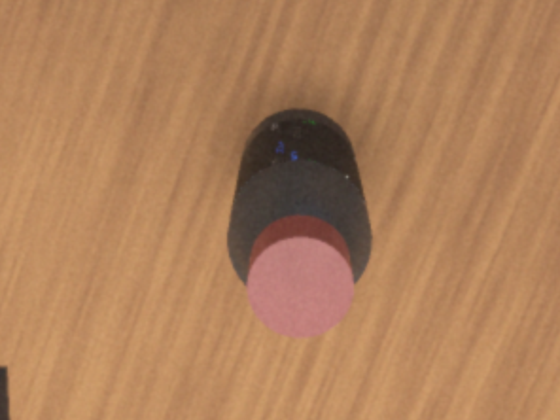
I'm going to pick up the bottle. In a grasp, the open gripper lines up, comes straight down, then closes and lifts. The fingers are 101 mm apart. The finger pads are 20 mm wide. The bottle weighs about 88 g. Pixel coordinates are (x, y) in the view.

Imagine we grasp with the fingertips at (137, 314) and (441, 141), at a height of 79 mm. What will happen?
It's held firmly, and lifts cleanly.
